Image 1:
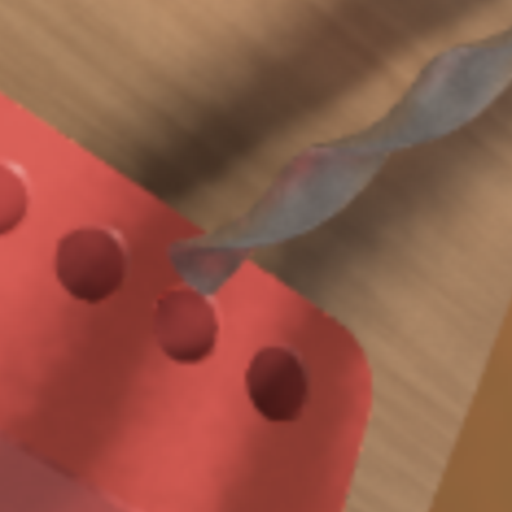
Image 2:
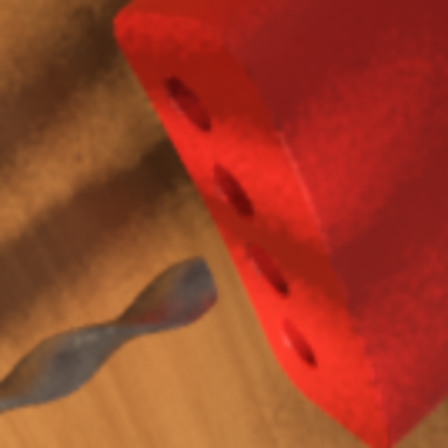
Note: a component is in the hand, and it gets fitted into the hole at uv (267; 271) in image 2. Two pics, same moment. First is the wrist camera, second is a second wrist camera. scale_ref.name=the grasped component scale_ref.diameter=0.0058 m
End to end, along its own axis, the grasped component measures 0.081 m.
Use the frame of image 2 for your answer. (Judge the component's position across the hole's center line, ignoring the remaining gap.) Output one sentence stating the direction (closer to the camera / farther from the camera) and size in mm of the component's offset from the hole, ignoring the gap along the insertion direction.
The component is 4.8 mm closer to the camera.

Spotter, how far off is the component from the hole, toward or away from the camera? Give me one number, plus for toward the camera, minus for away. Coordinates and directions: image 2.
+4.8 mm

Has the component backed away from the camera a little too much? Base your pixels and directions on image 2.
No

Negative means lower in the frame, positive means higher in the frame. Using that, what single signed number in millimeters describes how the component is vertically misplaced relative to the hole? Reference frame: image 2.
+3.2 mm

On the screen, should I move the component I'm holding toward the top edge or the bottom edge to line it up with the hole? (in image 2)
bottom

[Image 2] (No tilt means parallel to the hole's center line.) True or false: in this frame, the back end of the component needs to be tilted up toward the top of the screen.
False

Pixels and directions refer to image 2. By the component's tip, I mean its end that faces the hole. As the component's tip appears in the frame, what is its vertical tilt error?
Tip tilted down
